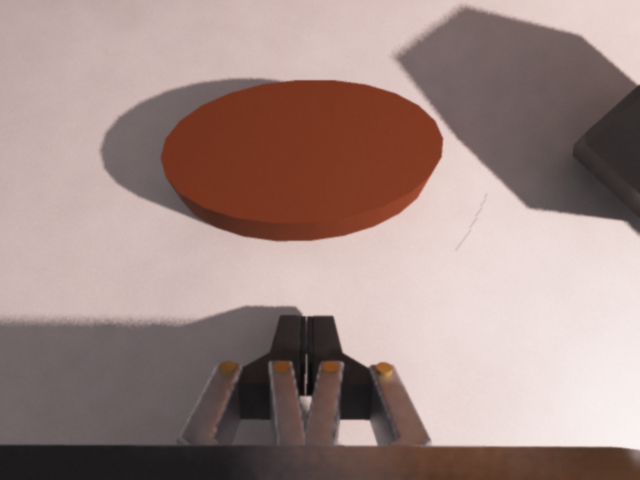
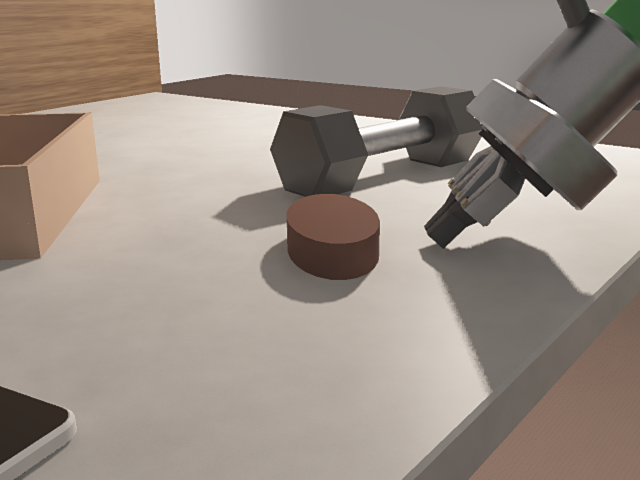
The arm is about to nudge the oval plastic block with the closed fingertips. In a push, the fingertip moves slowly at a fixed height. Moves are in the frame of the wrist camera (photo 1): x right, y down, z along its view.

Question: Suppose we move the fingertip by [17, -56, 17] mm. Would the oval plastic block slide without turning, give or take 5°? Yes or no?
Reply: No
